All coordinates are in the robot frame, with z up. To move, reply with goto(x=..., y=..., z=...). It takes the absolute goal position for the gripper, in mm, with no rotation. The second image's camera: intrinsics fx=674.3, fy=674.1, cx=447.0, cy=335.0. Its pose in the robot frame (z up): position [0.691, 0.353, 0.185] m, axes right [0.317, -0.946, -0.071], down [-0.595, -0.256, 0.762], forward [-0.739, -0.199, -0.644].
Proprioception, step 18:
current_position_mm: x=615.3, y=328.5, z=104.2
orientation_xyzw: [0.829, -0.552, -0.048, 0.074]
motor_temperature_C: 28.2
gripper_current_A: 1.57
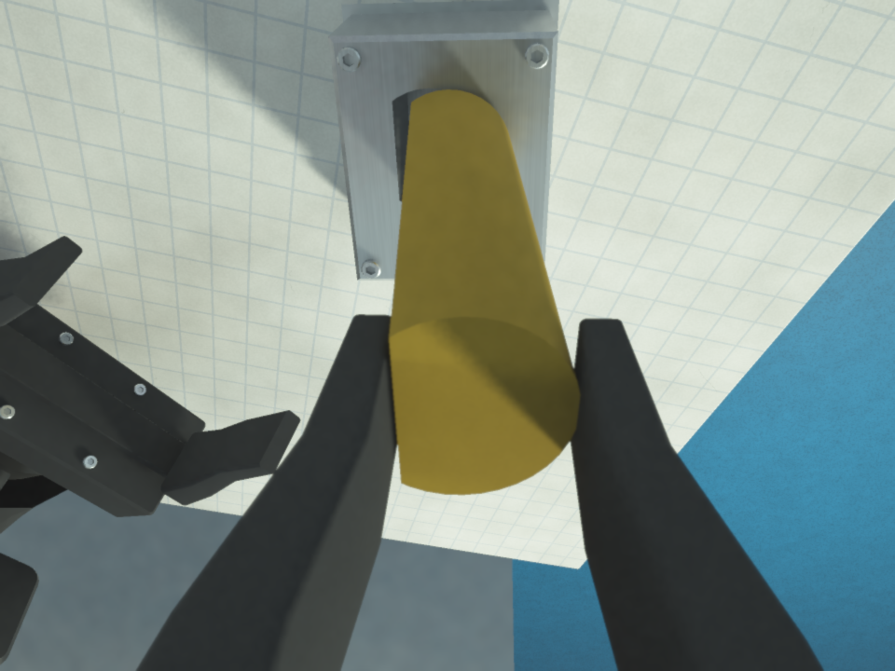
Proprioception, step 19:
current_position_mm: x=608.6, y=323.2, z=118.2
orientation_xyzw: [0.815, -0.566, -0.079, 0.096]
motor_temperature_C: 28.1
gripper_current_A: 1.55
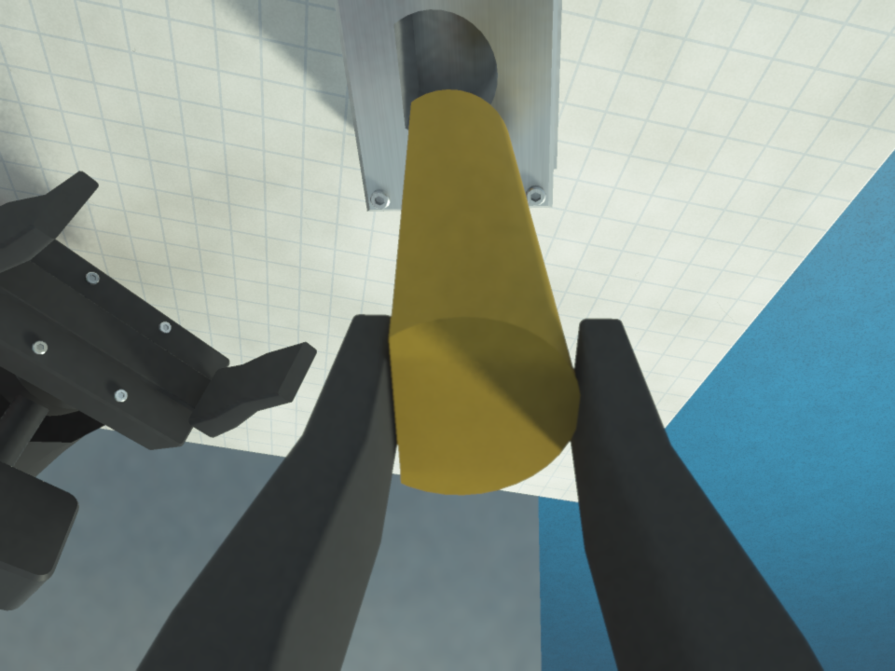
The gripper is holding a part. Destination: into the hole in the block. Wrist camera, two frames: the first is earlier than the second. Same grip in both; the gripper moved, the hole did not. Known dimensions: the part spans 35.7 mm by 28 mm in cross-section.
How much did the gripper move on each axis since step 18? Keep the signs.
x=-6.7, y=-5.3, z=14.0
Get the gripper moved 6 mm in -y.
goto(x=608.6, y=317.2, z=118.2)
